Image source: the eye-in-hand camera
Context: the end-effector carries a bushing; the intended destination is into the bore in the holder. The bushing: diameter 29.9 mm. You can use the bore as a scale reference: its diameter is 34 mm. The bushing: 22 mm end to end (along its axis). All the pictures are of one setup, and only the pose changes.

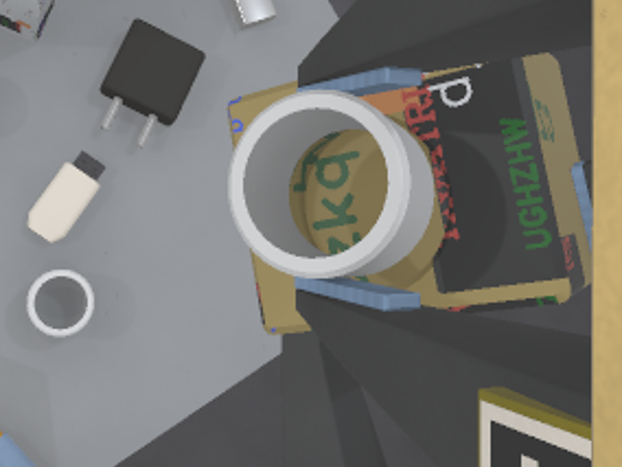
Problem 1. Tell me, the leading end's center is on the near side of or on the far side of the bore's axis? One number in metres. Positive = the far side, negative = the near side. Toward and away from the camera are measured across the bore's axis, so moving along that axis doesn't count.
-0.0023
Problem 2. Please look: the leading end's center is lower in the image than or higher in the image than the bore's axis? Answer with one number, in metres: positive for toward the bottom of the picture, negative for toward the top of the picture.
-0.0021
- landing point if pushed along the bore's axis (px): [370, 193]
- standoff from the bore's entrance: 0.0102 m

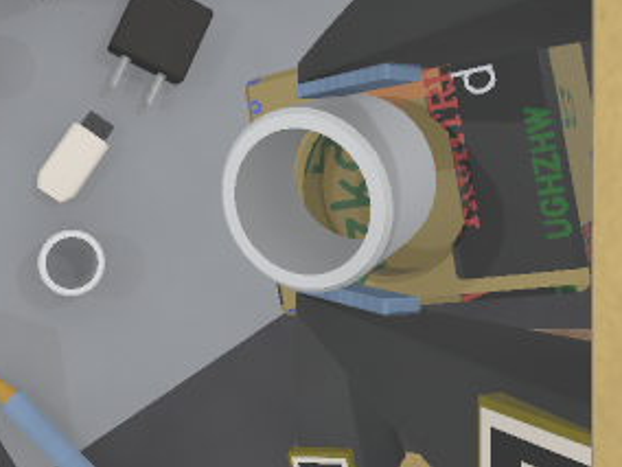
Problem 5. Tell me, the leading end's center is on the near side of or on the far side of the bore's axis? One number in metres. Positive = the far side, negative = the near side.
-0.0006
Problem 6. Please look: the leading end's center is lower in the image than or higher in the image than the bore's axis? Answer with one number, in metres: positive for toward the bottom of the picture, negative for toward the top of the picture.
-0.0032
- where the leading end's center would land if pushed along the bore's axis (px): [379, 172]
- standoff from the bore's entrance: 0.0130 m

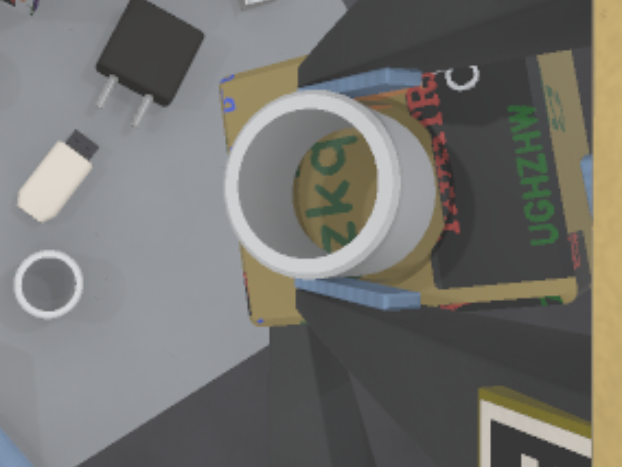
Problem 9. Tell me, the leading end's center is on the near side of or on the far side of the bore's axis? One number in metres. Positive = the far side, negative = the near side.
-0.0001
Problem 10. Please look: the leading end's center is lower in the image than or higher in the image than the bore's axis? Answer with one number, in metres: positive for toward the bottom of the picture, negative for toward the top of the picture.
0.0000
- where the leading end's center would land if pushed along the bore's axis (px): [355, 192]
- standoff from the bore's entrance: 0.0014 m

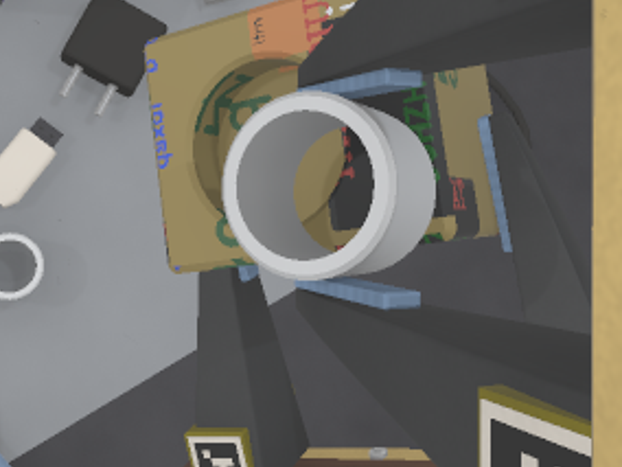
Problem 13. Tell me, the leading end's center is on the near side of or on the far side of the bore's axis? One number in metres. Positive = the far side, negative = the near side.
-0.0203
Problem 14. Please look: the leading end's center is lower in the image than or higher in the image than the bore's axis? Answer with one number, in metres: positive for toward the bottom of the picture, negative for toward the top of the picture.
0.0069
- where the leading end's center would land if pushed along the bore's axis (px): [356, 190]
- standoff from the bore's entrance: 0.0017 m
